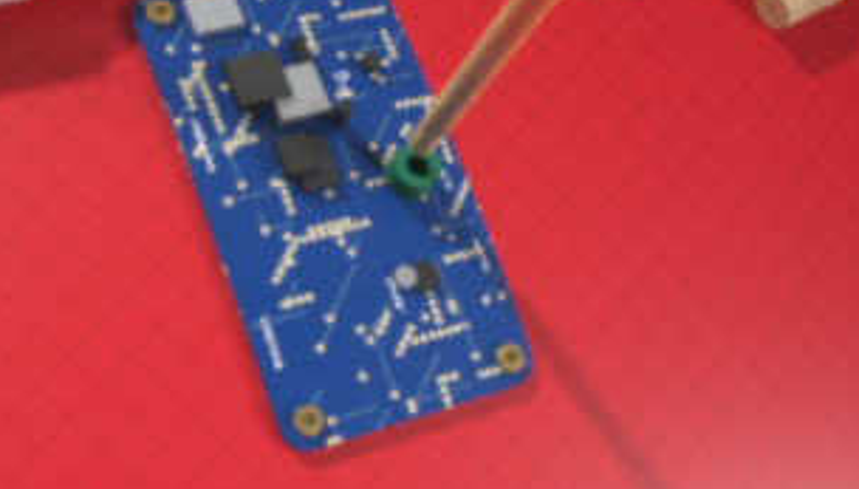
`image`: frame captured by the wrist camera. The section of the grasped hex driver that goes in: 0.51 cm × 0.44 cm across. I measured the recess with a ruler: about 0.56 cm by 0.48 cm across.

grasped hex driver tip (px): x=419, y=145
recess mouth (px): x=418, y=165
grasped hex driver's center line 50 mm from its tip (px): x=516, y=20
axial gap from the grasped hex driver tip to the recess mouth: 4.0 mm
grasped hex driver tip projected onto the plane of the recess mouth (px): x=413, y=153
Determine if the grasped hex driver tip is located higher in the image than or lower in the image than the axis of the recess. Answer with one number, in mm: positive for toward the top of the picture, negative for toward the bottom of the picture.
2.3
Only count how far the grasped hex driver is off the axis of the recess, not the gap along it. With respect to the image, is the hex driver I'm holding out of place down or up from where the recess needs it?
up
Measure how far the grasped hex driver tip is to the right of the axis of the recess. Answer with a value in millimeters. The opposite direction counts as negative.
-0.9
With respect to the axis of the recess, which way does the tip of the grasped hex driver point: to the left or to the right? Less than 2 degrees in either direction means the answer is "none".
none
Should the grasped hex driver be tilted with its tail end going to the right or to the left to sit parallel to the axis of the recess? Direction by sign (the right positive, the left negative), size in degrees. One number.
1
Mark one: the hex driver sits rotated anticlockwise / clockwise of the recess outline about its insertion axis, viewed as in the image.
clockwise
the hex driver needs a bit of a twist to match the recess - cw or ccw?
ccw
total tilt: 2 degrees
